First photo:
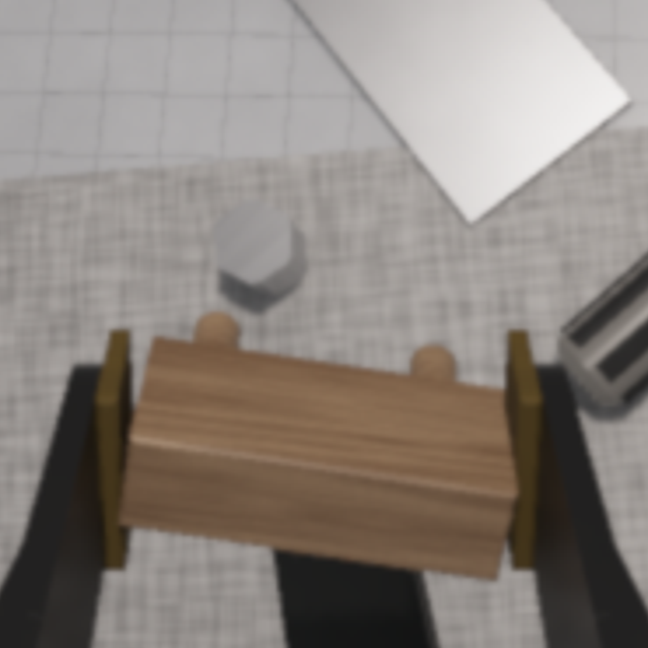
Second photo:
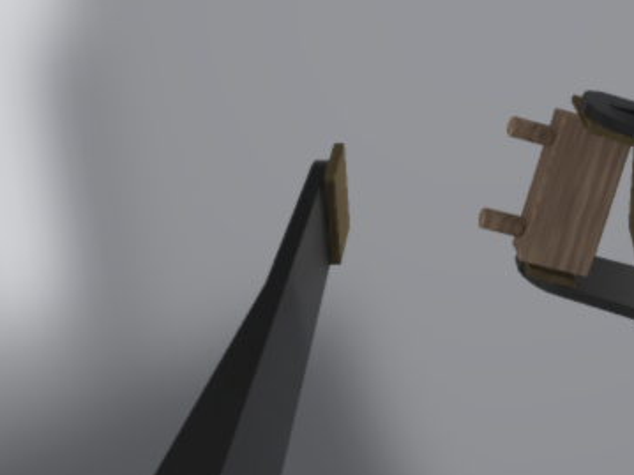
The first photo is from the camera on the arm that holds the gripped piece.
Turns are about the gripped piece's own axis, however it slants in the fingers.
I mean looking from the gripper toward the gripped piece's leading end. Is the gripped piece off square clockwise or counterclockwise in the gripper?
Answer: Clockwise
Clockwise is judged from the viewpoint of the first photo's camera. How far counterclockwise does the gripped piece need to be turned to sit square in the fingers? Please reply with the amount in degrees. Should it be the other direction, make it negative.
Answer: 8.8
